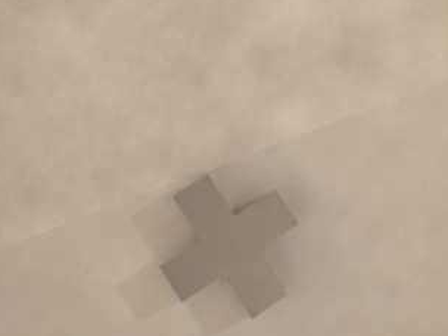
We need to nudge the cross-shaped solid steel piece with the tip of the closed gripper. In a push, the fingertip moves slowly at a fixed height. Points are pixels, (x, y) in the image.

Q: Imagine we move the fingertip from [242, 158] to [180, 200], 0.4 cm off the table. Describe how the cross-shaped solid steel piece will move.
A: It slides, and turns counterclockwise by about 25° (seen from above).
